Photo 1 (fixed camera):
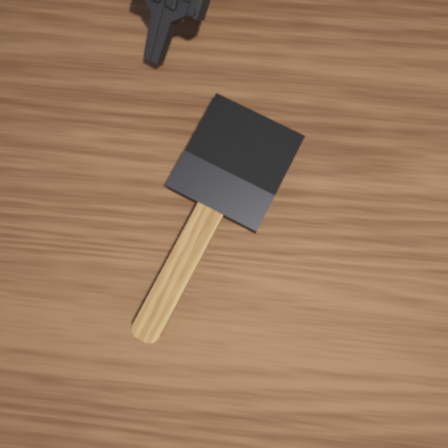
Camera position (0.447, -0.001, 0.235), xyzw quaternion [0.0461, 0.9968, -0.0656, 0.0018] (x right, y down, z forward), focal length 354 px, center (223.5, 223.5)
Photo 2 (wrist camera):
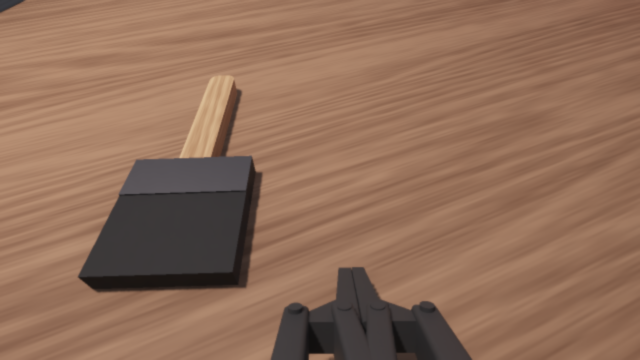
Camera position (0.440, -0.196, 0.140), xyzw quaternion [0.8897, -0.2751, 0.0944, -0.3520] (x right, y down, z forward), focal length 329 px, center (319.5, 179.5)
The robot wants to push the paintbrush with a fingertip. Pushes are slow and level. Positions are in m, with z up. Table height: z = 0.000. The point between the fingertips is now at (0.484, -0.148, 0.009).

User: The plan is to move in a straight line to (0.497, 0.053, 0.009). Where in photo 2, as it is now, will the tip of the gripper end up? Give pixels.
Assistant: (208, 72)

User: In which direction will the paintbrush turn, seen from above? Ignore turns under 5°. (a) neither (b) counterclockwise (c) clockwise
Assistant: b
